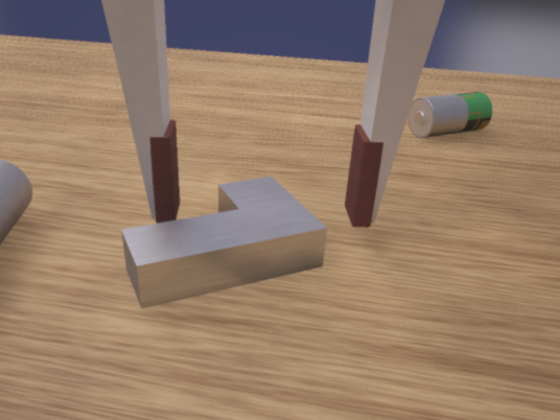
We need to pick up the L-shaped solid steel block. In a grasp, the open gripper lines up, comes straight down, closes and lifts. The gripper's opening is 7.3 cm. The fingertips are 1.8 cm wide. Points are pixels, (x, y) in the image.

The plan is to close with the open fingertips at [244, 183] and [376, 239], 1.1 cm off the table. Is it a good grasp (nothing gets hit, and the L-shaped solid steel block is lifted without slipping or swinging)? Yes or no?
No
